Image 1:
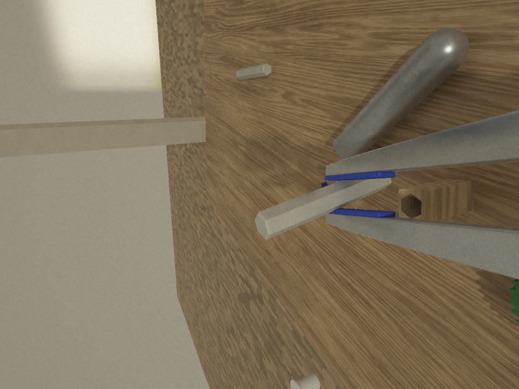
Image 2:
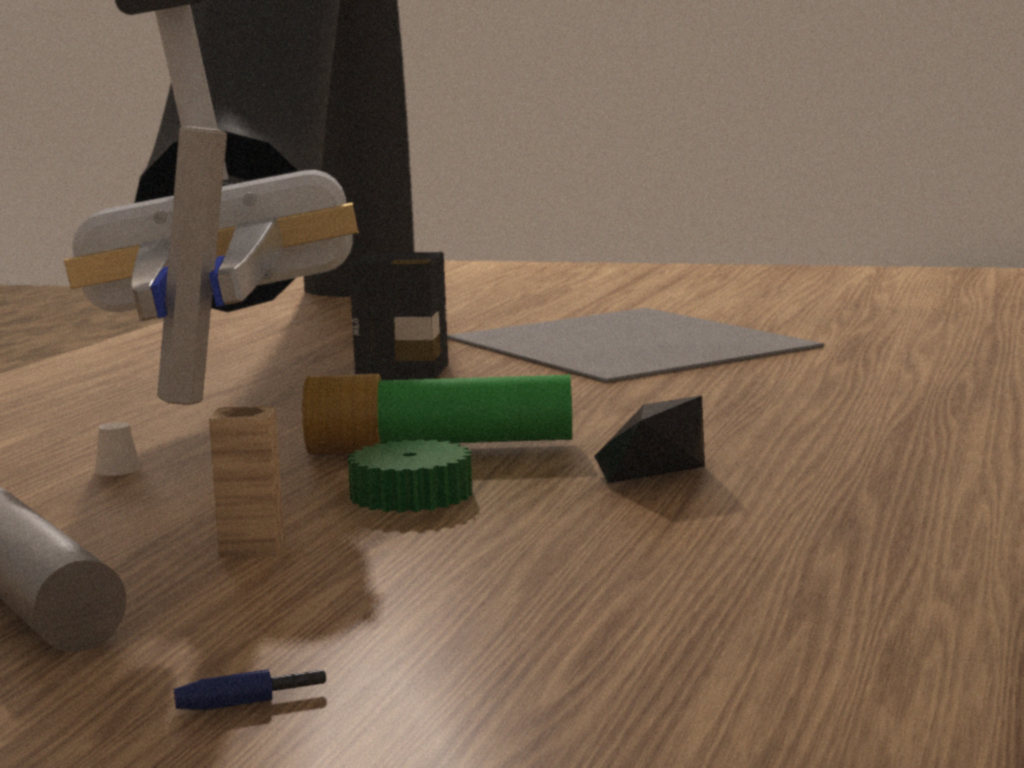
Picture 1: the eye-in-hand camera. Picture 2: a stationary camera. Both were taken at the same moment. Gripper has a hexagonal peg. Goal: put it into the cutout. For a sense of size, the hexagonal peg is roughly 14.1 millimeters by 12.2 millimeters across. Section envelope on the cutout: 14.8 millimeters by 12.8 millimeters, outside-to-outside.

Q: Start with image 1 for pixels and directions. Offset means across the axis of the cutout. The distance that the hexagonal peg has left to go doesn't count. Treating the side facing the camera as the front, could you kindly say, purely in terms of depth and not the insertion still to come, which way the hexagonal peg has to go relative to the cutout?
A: Toward the front
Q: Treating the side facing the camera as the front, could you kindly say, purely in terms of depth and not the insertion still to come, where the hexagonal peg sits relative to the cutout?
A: Behind it
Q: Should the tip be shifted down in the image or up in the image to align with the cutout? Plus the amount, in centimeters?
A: 2.00 cm down
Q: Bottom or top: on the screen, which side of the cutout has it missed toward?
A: top
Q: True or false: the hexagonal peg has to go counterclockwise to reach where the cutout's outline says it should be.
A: False.
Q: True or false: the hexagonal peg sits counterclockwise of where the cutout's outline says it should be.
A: True.
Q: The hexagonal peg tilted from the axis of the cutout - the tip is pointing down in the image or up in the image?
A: up
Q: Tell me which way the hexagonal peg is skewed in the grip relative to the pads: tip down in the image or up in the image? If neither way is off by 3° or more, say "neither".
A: up
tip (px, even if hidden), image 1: (382,176)
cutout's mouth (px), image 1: (411,206)
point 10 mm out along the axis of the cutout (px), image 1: (398,209)
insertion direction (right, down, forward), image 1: [0.89, -0.15, 0.43]
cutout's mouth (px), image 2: (242,412)
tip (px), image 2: (179,401)
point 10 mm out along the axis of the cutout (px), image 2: (240,381)
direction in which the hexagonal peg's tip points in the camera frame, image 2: [-0.12, 0.98, 0.17]
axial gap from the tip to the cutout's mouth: 0.71 cm
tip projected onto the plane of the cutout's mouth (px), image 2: (181,423)
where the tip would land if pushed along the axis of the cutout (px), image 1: (391,175)
